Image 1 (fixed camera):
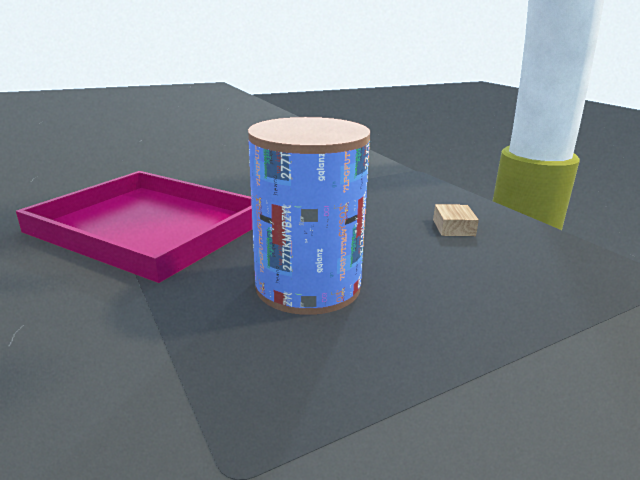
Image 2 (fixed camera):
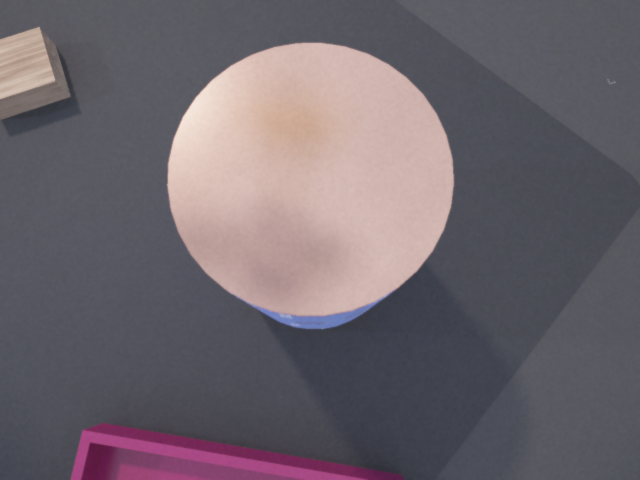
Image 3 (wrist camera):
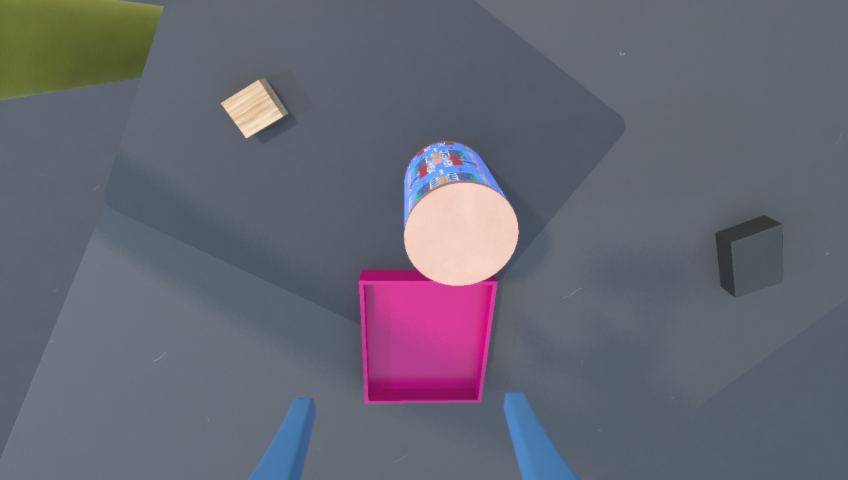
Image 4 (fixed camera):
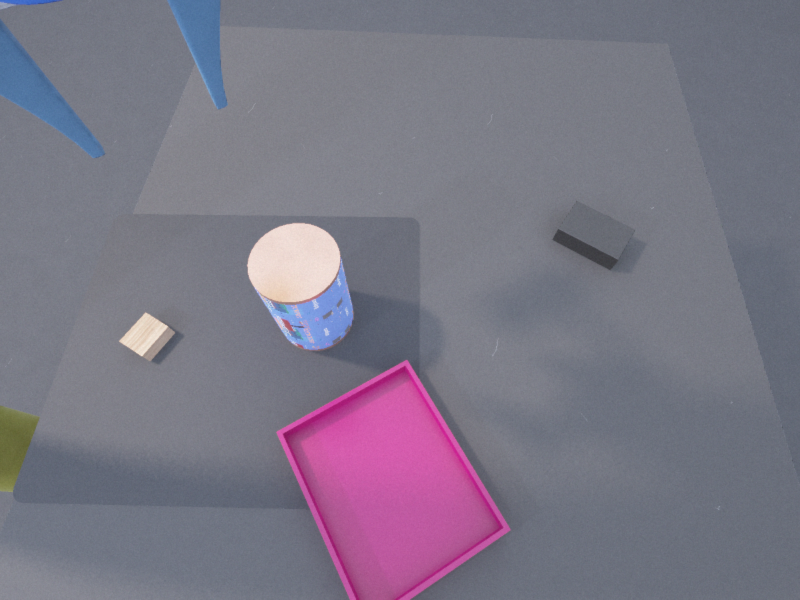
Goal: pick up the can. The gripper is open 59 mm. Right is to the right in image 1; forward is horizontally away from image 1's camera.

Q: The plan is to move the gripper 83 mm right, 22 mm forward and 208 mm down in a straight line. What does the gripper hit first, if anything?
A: Nothing
